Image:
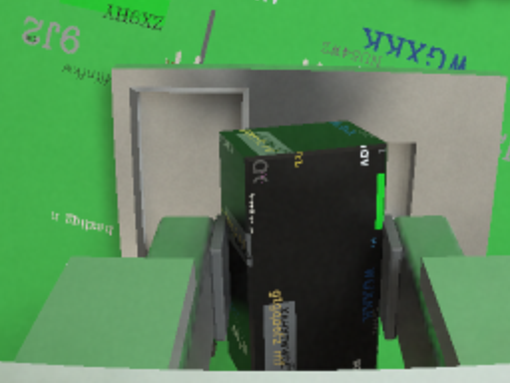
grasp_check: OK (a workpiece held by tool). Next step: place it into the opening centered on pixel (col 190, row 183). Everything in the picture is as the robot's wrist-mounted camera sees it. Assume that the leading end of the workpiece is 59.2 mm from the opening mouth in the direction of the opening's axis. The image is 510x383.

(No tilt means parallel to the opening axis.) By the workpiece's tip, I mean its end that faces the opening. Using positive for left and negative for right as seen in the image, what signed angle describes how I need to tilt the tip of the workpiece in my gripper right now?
-17°
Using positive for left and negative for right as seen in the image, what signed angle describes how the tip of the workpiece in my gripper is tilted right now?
17°
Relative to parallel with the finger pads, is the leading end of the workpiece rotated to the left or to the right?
left
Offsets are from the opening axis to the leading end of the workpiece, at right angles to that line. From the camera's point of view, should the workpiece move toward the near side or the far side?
Toward the far side.
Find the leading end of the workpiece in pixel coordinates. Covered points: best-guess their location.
(284, 240)
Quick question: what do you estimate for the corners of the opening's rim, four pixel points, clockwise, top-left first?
(135, 93), (242, 94), (242, 267), (144, 265)
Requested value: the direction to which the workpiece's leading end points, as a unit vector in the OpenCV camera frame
[-0.37, -0.28, 0.89]
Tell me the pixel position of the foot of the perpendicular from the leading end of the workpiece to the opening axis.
(167, 268)
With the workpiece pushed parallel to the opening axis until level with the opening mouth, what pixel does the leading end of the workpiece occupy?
(278, 160)
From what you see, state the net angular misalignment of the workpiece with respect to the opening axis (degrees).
17°
